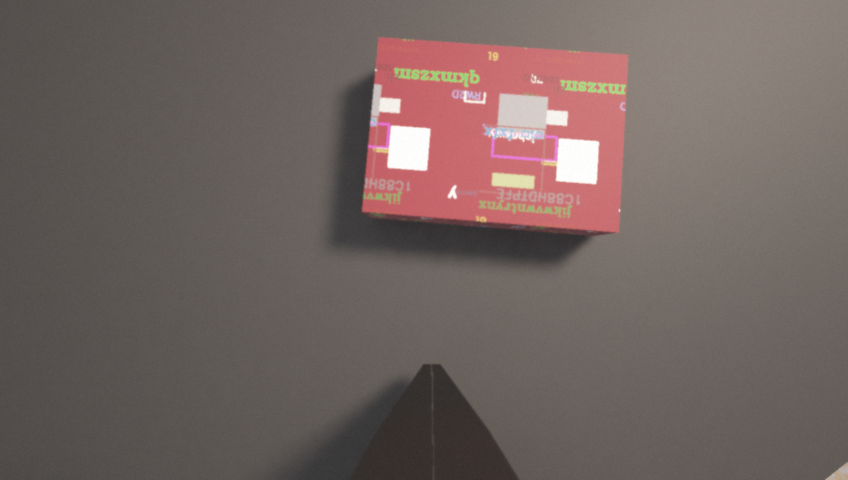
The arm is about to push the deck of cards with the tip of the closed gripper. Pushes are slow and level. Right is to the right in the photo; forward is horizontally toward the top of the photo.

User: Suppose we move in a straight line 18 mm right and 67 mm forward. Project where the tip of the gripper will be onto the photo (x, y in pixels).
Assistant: [482, 177]

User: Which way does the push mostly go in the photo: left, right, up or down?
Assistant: up

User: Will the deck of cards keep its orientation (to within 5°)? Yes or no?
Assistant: Yes

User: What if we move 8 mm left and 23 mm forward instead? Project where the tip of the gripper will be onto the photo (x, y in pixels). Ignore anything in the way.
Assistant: [408, 304]

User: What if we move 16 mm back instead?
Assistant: [432, 419]

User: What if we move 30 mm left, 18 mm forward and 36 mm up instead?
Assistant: [312, 341]
